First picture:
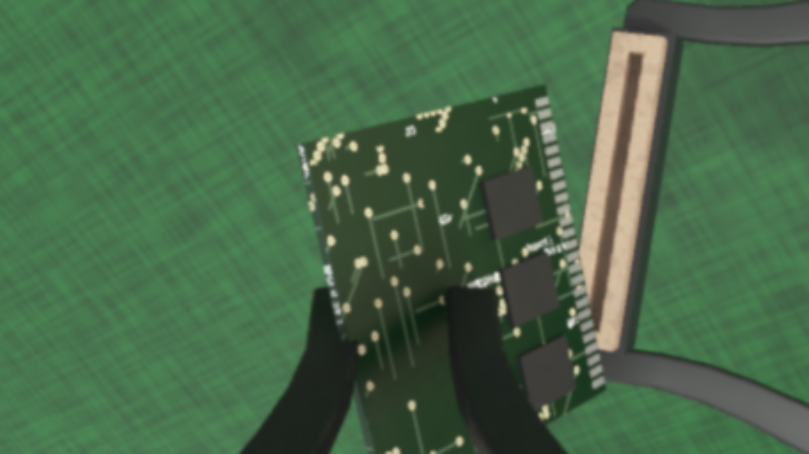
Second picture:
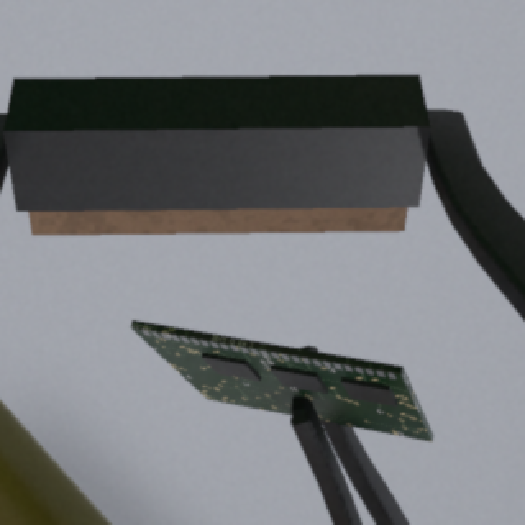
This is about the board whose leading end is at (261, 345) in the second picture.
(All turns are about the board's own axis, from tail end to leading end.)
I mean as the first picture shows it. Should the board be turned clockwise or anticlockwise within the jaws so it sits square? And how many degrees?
clockwise, 17 degrees
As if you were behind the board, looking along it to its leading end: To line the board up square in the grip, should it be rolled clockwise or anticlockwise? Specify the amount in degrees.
clockwise, 17 degrees
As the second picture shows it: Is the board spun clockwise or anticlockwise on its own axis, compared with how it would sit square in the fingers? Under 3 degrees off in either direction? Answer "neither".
clockwise
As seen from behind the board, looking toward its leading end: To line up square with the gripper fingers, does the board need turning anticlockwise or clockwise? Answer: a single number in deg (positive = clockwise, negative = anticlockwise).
17
